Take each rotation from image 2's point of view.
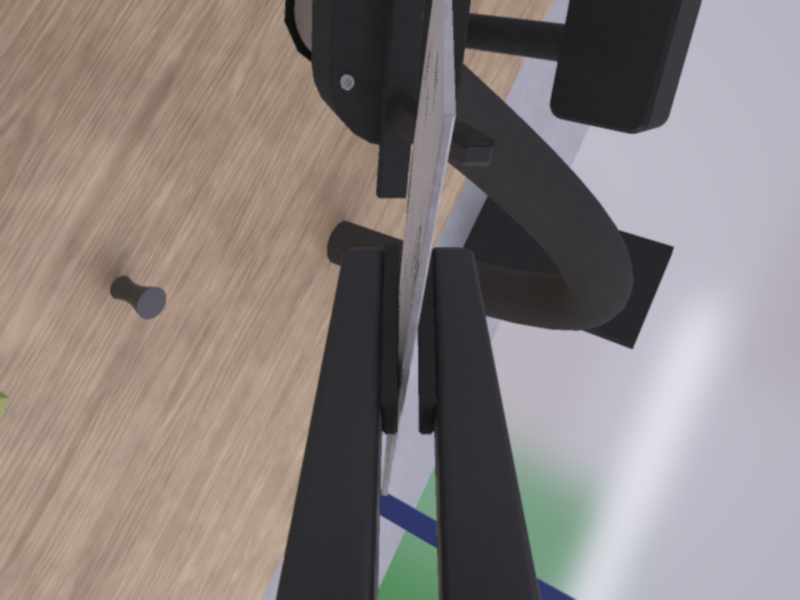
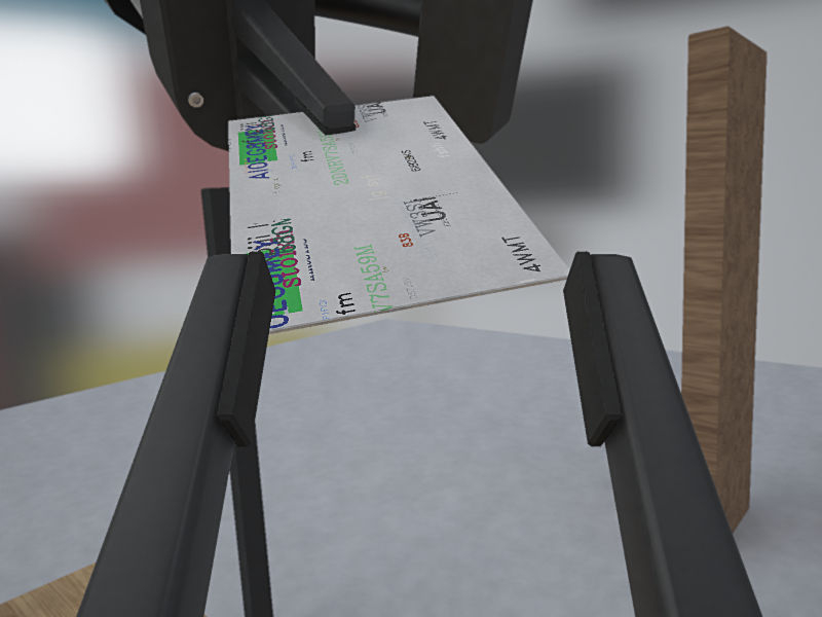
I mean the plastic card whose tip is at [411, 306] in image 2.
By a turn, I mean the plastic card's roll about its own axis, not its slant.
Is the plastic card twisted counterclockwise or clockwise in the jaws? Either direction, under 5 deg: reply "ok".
Counterclockwise
